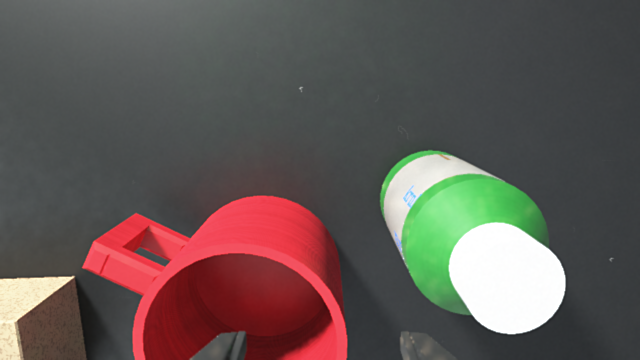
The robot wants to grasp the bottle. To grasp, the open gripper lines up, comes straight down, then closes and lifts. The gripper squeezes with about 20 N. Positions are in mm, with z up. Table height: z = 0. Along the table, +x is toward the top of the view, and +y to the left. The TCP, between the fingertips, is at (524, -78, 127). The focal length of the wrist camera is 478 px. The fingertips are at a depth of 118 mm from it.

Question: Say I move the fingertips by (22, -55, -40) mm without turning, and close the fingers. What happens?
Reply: It slips out as the fingers close.

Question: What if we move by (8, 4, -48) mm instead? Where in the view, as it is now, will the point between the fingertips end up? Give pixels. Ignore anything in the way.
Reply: (310, 245)

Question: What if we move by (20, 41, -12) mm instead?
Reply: (167, 248)

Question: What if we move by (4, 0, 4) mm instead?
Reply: (323, 331)

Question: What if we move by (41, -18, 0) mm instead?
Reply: (402, 176)

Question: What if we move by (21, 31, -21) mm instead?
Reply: (212, 234)
